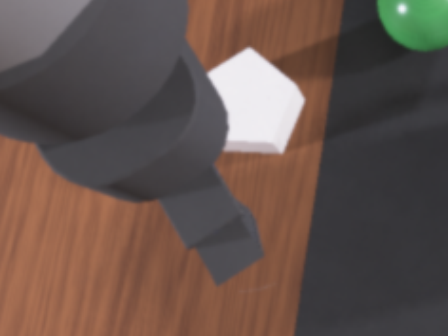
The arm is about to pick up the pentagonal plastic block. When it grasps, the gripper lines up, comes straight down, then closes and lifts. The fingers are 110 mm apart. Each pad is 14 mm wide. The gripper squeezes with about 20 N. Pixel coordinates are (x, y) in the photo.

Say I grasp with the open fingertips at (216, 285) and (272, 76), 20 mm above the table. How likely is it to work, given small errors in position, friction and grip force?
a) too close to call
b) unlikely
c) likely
b
